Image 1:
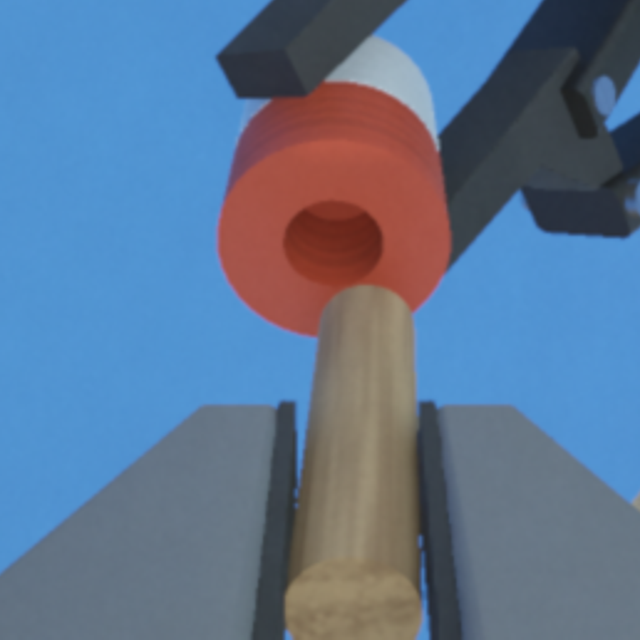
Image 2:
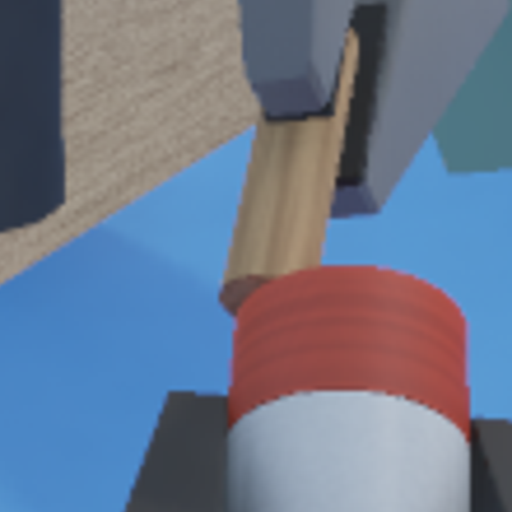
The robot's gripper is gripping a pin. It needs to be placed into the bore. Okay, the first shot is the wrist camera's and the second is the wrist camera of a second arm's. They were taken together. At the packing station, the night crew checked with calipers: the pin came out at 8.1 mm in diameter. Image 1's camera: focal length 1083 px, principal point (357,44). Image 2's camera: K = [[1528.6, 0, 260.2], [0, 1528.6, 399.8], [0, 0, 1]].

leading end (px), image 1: (367,327)
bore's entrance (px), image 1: (333,243)
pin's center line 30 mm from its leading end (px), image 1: (353,604)
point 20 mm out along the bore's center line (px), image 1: (326,407)
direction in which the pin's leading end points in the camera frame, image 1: [0.04, -0.29, 0.96]
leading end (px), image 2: (265,303)
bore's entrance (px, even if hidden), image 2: (350,333)
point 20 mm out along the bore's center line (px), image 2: (356,153)
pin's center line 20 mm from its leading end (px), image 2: (300,127)
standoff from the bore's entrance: 2.4 mm
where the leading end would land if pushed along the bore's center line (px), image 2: (263,326)
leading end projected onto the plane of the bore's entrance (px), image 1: (366,310)
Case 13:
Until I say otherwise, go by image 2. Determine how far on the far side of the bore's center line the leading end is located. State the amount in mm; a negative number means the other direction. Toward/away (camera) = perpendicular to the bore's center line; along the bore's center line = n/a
-0.4
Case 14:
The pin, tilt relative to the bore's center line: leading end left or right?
left
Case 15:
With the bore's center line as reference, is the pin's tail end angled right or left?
right
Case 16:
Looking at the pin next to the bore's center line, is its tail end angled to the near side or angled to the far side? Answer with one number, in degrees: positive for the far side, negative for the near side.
0
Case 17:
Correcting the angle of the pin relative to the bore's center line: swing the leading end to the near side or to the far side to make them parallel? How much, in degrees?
0°
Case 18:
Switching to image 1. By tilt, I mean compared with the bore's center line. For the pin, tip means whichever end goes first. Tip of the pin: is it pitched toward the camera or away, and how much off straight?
Away, 6°
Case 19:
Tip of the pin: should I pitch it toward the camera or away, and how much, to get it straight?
Toward, 6°
